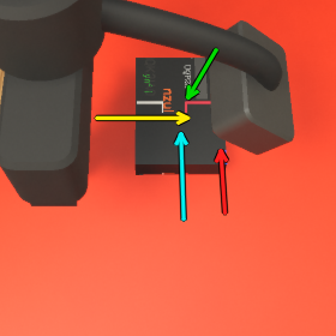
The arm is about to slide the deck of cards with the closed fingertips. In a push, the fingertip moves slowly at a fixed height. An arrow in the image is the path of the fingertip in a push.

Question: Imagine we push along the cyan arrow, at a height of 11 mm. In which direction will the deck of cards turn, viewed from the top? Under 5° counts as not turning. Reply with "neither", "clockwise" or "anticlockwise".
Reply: neither
